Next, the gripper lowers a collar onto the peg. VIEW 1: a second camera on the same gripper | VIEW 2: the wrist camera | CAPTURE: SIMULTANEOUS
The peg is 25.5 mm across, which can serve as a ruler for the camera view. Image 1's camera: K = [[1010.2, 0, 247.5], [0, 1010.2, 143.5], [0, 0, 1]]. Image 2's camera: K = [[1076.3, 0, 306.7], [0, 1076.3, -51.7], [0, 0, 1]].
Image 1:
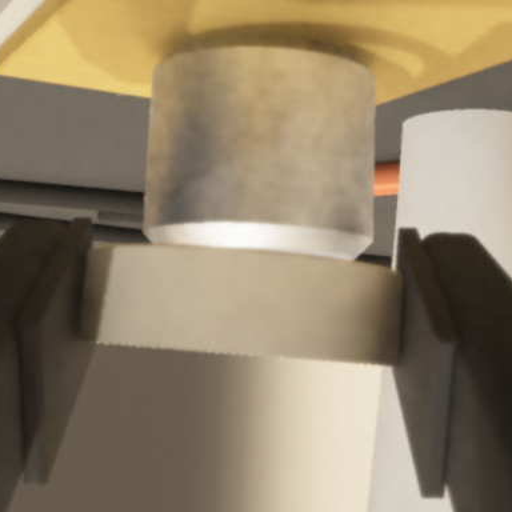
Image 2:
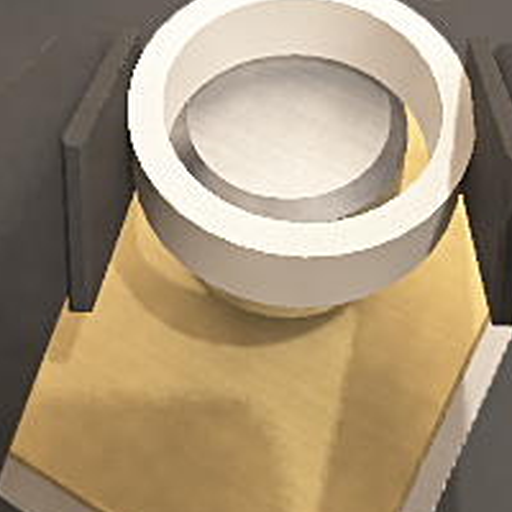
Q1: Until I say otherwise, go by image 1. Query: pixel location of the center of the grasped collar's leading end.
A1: [245, 264]
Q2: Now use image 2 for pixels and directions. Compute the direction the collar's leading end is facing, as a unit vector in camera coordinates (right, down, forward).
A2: [-0.06, 0.71, 0.70]
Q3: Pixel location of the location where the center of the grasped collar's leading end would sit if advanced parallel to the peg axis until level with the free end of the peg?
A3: [297, 164]
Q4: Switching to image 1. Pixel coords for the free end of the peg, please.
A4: [257, 255]
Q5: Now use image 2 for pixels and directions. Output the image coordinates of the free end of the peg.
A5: [289, 111]
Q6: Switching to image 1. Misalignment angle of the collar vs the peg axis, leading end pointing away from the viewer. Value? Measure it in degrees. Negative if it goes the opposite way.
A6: +1
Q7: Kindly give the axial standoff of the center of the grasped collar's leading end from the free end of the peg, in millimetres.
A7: 1.5
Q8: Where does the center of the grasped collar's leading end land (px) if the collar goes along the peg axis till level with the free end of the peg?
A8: [246, 249]
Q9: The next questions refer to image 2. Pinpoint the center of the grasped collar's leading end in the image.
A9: [297, 156]
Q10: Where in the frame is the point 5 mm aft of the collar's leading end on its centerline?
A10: [300, 126]
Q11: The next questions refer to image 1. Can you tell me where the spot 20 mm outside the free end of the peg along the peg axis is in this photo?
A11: [249, 443]
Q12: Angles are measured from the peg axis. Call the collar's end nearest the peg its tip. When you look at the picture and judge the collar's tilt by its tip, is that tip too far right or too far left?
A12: The tip is too far right.
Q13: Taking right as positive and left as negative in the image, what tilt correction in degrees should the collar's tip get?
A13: -2°
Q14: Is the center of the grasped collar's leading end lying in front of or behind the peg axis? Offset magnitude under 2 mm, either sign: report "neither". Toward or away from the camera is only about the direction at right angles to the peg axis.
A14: in front
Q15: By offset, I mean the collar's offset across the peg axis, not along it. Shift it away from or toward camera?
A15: Away
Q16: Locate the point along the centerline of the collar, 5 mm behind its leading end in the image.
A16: [241, 312]
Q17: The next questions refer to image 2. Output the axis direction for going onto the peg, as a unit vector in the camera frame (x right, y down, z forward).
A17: [-0.02, 0.72, 0.69]
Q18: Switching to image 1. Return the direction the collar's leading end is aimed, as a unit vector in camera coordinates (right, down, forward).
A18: [0.08, -0.98, 0.20]
